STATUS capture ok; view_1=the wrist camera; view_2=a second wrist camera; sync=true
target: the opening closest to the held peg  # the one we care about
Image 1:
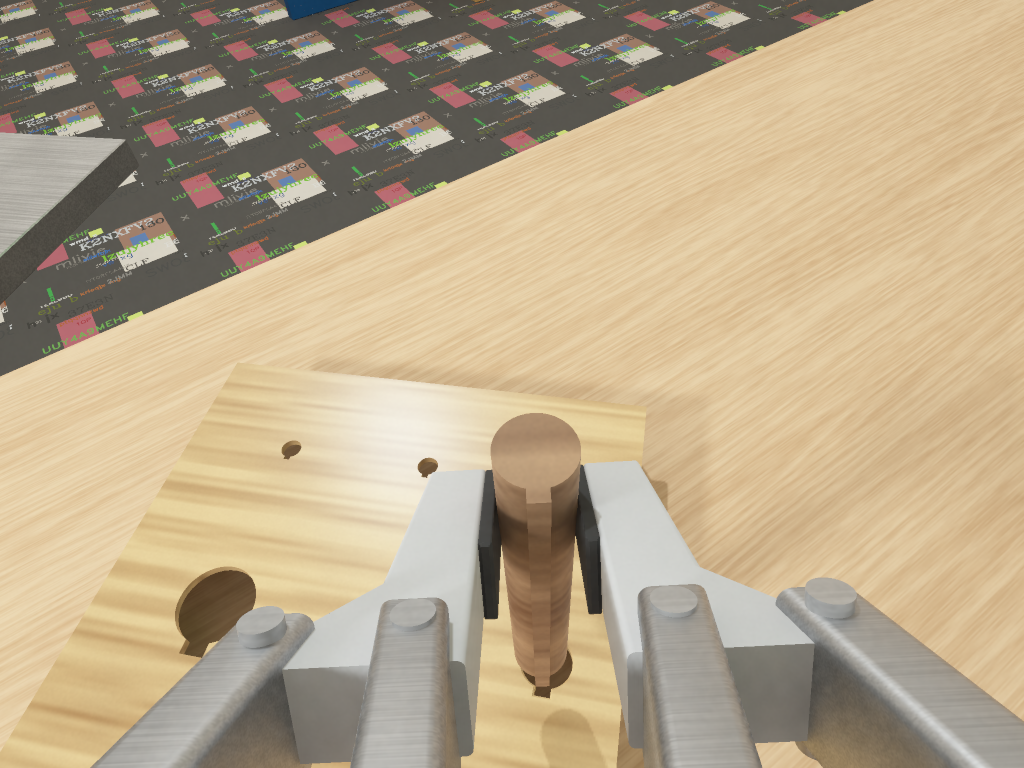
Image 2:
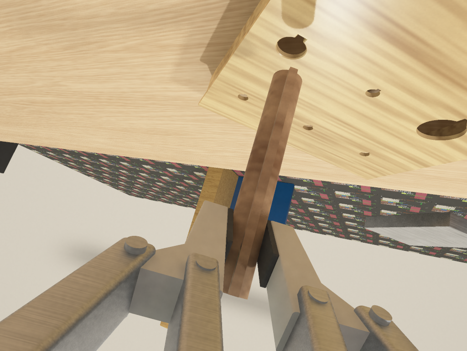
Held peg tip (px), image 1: [540, 649]
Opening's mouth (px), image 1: [547, 661]
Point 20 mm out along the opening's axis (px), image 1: [544, 630]
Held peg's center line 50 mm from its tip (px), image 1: [538, 554]
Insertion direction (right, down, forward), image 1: [0.06, 0.65, 0.75]
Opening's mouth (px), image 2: [290, 48]
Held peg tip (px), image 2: [287, 79]
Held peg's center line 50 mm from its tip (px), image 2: [255, 198]
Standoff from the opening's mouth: 17.0 mm
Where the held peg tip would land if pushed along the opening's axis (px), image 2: [296, 44]
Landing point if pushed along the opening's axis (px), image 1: [542, 674]
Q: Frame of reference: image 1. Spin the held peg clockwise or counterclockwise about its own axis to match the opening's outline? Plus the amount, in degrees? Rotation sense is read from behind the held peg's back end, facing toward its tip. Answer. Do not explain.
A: Clockwise, 13°
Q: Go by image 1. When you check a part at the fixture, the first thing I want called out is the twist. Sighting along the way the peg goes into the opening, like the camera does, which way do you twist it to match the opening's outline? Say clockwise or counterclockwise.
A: clockwise
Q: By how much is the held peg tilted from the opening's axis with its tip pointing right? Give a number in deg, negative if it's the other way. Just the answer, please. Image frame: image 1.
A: -1
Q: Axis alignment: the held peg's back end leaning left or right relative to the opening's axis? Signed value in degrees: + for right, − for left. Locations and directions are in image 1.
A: 1
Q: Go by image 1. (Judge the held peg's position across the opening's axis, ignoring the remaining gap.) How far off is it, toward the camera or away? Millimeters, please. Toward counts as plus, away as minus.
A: +3.0 mm
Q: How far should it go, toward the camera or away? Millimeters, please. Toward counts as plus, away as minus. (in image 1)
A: -3.0 mm
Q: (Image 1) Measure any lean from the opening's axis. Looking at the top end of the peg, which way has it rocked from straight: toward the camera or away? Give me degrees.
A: Toward the camera, 3°
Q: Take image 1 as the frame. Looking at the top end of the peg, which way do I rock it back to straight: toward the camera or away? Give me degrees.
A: Away from the camera, 3°
